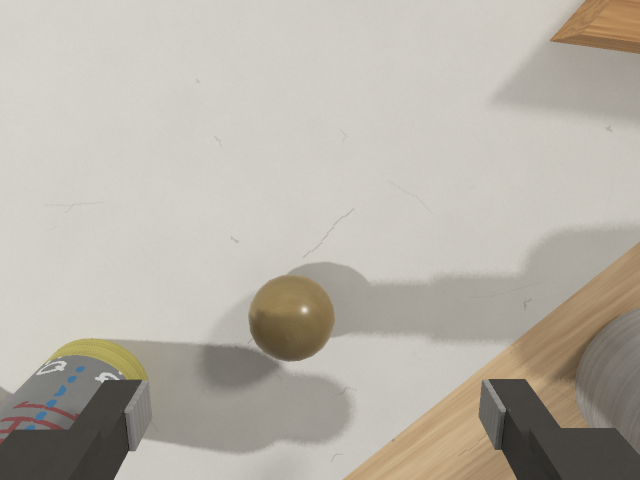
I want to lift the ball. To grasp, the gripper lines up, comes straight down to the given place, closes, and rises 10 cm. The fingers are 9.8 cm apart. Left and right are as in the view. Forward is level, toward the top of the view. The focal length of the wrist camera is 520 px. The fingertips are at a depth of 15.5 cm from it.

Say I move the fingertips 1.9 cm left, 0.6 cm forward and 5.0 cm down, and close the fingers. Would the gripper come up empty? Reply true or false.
false
